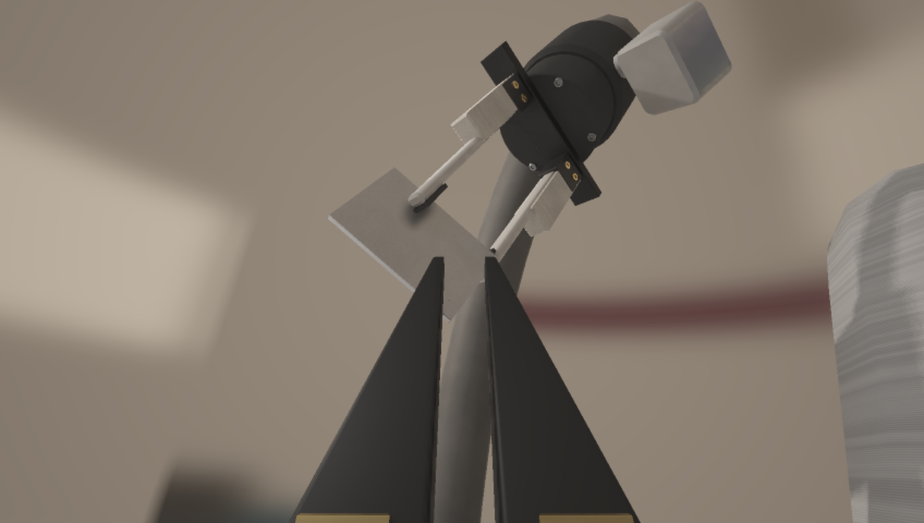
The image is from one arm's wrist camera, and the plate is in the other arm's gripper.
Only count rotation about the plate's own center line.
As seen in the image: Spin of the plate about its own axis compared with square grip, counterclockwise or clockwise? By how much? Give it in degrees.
counterclockwise, 18.4°
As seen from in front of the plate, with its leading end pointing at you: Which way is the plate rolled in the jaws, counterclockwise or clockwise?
counterclockwise
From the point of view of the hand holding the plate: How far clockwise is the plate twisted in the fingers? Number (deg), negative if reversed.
18.4
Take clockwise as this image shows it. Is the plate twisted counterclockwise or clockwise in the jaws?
counterclockwise
